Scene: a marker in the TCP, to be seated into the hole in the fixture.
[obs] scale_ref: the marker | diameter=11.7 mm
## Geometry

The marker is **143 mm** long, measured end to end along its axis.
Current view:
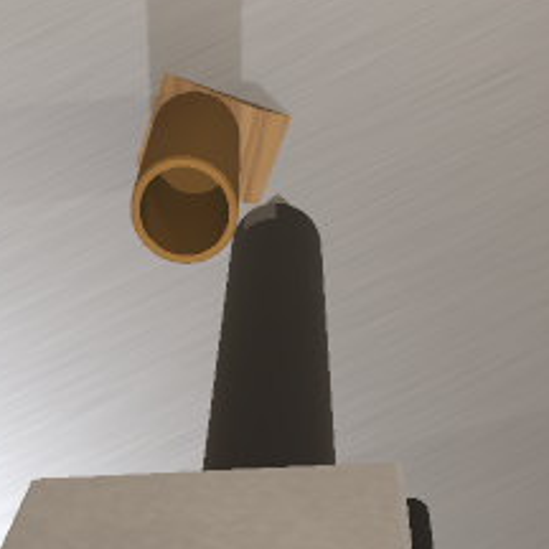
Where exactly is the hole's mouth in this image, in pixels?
(184, 211)
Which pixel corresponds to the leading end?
(278, 197)
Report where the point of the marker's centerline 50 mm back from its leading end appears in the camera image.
(274, 313)
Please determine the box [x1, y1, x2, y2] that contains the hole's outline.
[139, 166, 229, 255]
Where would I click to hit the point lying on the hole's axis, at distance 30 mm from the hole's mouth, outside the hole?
(175, 272)
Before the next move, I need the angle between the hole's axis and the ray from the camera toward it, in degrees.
15°
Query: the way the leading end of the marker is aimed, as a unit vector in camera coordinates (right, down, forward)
[-0.03, -0.50, 0.87]
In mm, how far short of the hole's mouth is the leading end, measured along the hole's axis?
Unclear from nearly end-on: roughly 0 to 11 mm. A side view would help.
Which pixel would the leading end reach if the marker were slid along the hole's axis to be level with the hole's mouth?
(277, 191)
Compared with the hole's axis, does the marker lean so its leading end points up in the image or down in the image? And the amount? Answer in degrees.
up, 1°
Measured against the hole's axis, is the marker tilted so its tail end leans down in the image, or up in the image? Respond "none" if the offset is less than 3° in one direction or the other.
none
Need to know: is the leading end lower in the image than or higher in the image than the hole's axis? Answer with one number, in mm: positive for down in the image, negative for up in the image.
-2.8
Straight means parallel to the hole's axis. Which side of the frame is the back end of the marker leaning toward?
Left
